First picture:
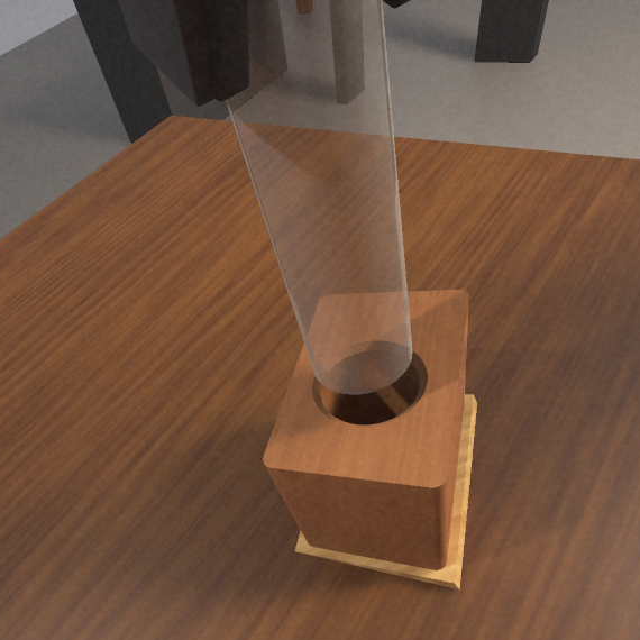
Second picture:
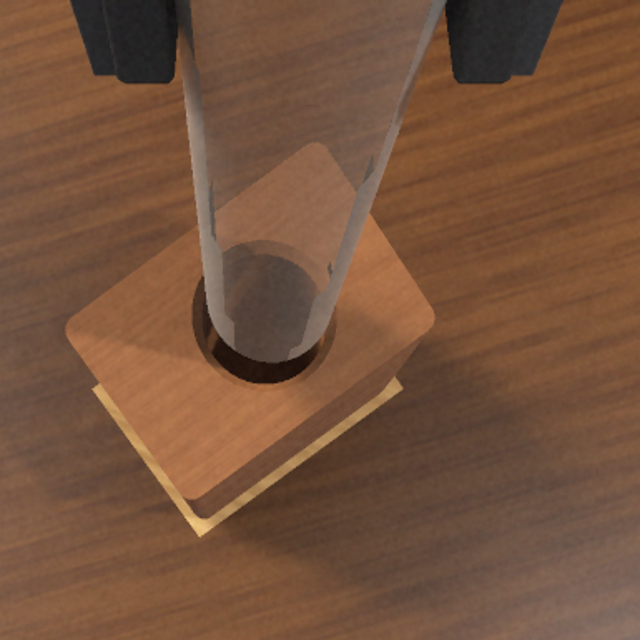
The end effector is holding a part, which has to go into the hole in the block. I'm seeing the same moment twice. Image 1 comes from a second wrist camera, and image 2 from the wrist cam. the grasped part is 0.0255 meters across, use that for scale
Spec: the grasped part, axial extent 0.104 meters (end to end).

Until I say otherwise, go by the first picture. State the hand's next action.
It's lined up and straight, so push it straight in.
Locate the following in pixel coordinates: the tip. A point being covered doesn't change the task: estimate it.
(361, 359)
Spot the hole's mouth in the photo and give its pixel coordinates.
(367, 381)
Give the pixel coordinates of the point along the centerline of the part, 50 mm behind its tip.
(322, 167)
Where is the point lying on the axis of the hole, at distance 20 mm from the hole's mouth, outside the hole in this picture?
(357, 326)
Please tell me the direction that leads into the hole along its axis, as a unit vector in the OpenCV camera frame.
[0.30, 0.58, 0.76]
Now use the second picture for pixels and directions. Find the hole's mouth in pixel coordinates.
(264, 316)
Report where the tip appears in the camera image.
(270, 298)
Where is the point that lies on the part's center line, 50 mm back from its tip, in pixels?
(288, 148)
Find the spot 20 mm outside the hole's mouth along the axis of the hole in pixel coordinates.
(268, 276)
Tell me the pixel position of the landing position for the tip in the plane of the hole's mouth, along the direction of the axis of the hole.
(268, 315)
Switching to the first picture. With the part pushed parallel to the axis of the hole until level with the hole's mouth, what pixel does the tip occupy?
(366, 382)
